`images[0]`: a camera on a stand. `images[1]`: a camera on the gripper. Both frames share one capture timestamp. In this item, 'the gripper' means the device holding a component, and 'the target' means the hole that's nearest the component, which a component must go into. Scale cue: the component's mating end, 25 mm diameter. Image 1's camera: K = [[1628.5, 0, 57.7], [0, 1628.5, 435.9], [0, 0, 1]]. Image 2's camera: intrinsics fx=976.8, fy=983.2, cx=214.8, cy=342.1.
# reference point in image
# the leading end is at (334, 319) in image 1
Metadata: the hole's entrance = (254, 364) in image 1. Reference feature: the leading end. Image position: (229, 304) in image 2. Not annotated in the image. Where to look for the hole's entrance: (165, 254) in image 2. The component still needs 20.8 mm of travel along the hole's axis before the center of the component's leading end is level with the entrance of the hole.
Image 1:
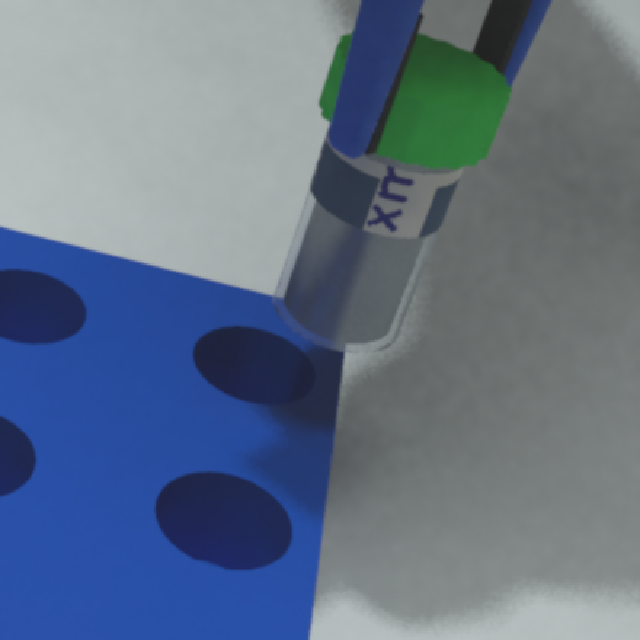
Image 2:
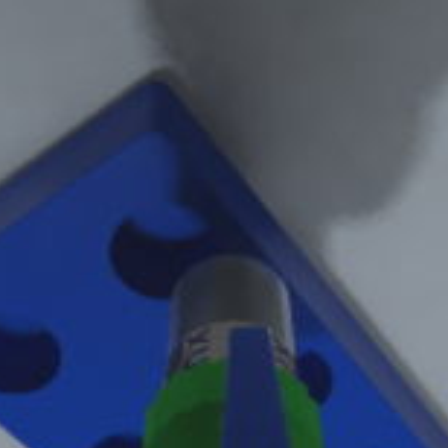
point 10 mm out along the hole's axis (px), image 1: (265, 325)
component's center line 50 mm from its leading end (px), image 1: (418, 82)
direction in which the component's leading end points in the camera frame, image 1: [-0.20, 0.78, 0.59]
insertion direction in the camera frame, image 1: [-0.16, 0.75, 0.65]
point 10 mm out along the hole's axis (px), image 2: (164, 279)
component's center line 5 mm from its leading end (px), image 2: (230, 317)
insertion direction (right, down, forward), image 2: [-0.02, -0.62, 0.79]
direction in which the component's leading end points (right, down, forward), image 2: [0.00, -0.56, 0.83]
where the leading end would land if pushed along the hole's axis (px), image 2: (226, 250)
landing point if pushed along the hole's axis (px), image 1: (306, 401)
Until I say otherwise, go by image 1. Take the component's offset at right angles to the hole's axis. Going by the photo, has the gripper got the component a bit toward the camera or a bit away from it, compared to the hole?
A bit toward the camera, 6.6 mm.
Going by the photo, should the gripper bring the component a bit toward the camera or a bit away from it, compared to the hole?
A bit away from the camera, 6.6 mm.
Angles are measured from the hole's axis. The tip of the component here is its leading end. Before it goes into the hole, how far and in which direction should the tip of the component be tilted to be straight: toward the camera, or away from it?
4° away from the camera
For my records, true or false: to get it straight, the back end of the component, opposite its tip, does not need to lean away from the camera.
True
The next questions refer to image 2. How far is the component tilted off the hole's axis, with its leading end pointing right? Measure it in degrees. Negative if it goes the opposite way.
1
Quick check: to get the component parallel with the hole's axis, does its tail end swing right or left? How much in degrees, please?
right, 1°
